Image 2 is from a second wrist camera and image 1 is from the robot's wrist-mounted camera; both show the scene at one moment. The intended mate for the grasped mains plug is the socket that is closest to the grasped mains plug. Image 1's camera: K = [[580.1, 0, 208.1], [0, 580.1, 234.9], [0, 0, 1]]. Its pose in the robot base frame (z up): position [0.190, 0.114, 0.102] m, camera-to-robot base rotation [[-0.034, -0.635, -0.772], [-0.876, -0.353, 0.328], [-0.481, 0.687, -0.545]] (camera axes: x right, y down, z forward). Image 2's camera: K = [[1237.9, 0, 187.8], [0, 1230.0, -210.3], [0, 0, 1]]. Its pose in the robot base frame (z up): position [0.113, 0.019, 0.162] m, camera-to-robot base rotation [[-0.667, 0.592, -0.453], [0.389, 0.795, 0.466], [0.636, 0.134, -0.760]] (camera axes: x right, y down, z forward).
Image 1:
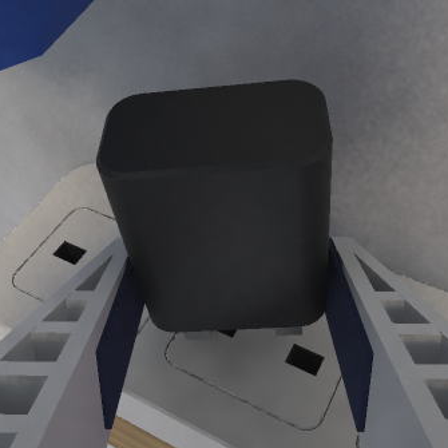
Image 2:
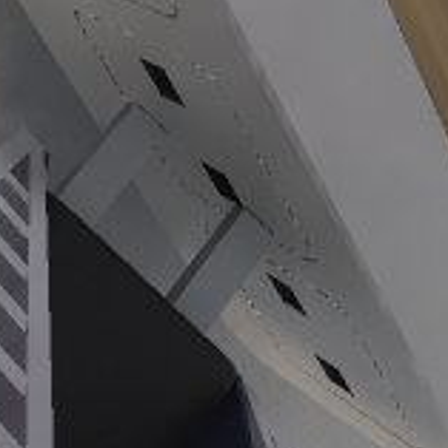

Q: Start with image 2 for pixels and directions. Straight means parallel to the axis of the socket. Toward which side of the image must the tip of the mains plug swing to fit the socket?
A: Right
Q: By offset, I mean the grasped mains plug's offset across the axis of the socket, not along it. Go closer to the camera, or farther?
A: Closer.
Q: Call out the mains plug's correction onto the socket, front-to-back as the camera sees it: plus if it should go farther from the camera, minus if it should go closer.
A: -3.1 mm
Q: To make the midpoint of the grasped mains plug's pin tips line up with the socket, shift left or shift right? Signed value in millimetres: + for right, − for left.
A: -4.1
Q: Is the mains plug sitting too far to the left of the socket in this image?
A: No
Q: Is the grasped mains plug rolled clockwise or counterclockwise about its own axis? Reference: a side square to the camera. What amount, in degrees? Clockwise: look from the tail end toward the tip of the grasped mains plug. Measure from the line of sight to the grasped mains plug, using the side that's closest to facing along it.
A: clockwise, 19 degrees
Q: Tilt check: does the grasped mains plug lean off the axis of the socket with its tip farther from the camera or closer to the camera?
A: closer
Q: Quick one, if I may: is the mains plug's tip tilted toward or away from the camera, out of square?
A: Toward
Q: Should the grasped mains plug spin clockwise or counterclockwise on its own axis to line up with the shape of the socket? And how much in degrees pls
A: clockwise, 27 degrees
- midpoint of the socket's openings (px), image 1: (263,340)
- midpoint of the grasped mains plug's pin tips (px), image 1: (243,331)
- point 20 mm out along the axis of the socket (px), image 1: (266,295)
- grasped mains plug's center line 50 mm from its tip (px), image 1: (220,181)
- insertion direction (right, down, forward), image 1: [0.03, 0.64, 0.77]
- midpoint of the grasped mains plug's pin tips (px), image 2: (203,167)
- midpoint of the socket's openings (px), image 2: (193,135)
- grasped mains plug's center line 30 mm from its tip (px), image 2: (63,346)
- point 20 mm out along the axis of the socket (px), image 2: (94,241)
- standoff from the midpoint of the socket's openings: 1.5 mm
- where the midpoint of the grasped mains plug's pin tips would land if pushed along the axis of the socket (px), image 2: (210,160)
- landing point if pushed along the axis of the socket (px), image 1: (243,334)
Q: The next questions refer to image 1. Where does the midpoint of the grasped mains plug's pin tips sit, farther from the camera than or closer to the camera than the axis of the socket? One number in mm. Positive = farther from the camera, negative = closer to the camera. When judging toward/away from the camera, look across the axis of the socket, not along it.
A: 1.4
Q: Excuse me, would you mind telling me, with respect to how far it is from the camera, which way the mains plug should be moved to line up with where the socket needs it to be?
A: Nearer the camera
